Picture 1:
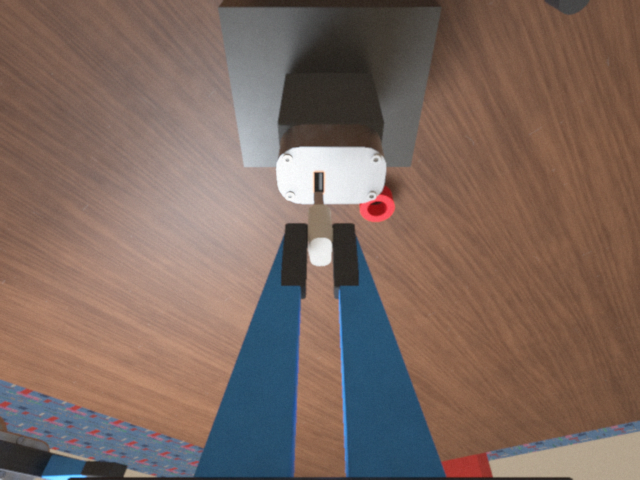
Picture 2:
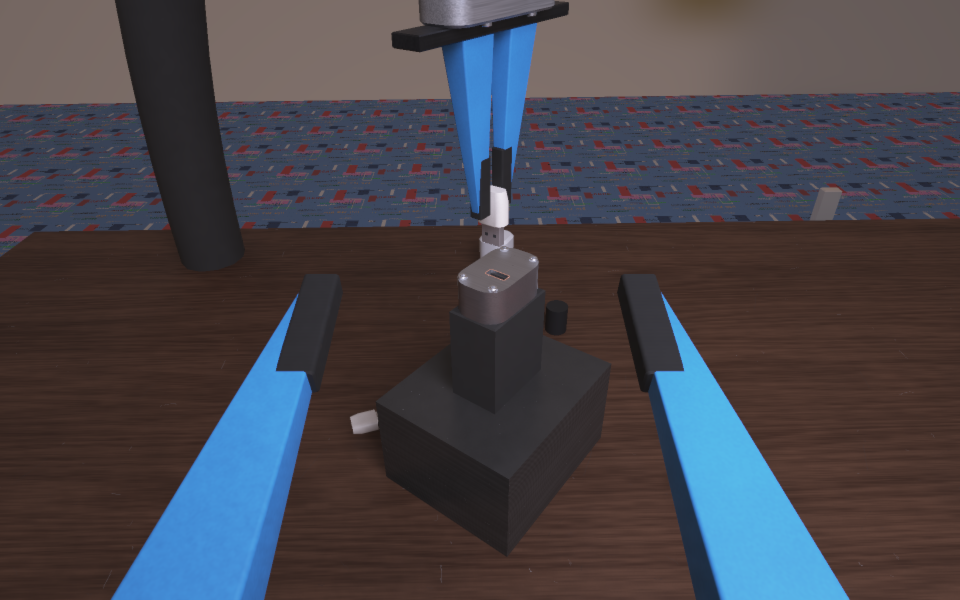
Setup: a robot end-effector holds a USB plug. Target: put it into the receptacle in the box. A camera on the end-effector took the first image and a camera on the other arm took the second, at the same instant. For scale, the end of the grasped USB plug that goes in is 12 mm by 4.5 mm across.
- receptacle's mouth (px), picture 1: (318, 182)
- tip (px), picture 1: (318, 202)
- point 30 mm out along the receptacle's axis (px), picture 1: (318, 224)
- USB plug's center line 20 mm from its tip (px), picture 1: (319, 233)
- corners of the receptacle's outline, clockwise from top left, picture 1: (313, 171), (324, 171), (324, 193), (313, 193)
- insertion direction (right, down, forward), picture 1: [0.00, -0.70, 0.72]
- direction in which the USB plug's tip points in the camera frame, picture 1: [-0.03, -0.67, 0.74]
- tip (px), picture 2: (493, 243)
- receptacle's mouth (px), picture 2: (497, 274)
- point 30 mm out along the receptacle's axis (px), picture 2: (497, 226)
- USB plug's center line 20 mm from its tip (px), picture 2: (492, 208)
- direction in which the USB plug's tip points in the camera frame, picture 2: [0.02, 0.86, 0.51]
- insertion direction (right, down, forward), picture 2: [0.01, 0.83, 0.55]
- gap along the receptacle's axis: 19 mm
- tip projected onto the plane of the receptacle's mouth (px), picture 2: (492, 273)
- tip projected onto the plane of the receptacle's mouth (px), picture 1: (318, 177)
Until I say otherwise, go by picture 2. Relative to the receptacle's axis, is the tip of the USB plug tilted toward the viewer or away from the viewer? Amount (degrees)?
toward, 3°
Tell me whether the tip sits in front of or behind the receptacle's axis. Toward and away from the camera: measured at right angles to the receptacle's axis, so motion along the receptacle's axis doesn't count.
behind
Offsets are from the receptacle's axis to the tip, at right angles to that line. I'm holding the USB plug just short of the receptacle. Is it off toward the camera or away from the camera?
It's off away from the camera.
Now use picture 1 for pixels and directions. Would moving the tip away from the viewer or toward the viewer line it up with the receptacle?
away
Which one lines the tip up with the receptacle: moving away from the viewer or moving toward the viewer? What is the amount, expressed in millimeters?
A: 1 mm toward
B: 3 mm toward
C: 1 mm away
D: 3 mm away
D
